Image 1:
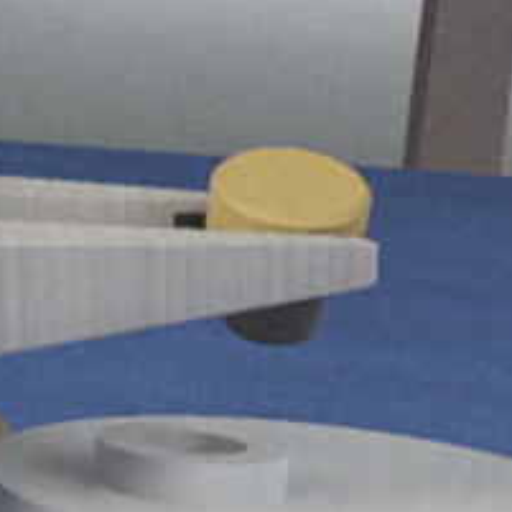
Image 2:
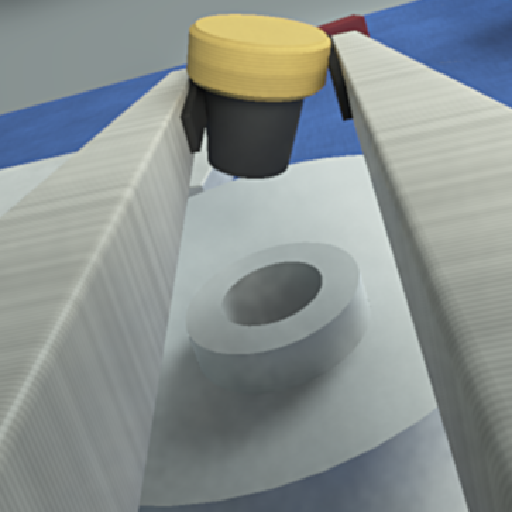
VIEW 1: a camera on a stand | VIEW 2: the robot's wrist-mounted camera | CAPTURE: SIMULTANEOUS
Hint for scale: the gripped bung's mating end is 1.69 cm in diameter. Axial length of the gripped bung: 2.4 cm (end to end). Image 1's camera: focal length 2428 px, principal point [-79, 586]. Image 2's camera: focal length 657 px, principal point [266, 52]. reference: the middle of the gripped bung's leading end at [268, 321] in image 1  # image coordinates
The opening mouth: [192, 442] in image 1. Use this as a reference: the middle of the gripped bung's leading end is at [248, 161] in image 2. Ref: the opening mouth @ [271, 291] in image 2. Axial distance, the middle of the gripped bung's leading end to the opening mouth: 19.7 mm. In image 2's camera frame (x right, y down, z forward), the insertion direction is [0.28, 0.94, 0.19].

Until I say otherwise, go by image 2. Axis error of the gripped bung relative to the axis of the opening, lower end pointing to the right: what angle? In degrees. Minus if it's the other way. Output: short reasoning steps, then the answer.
Lower end at [248, 161]
20 mm back along its center line: [258, 51]
If it were straight, that would be at [214, 54]
The difference has a component of 42.8 px to the right
At about 5.93 px/mm, that's 42.8 / 5.93 = 7.2 mm
Its upper end leans asin(7.2 / 20) = 21° that way, so its lower end points to the left
=> -21
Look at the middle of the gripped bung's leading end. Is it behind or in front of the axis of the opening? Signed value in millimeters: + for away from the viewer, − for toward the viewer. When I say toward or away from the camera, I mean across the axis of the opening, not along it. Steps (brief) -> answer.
Image 2: lower end at [248, 161], opening at [271, 291]
Image 1: lower end at [268, 321], opening at [192, 442]
Let g be the gap along the axis, d the offset away from image 2's camera, and s the offset to the right in image 2
s ≈ 2.9 mm
In image 2 it looks 21.7 mm out along the axis: 0.86 g + 0.5 d - 0.01 s = 21.7
In image 1 it looks 9.8 mm across the axis (right is positive): 0.93 d + 0.38 s = 9.8
Solving: g = 19.8 mm, d = 9.4 mm
=> +9.4
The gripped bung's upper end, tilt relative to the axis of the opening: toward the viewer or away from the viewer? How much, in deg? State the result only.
toward, 6°
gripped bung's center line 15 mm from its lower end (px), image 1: [283, 235]
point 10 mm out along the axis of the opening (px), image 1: [199, 378]
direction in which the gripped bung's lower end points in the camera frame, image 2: [-0.10, 0.96, 0.25]
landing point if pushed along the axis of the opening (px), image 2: [279, 259]
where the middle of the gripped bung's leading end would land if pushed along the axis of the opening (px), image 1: [255, 447]
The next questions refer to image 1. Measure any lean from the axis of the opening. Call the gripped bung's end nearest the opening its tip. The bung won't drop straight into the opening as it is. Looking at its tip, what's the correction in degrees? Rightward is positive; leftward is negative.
+3°
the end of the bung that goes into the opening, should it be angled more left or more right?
right
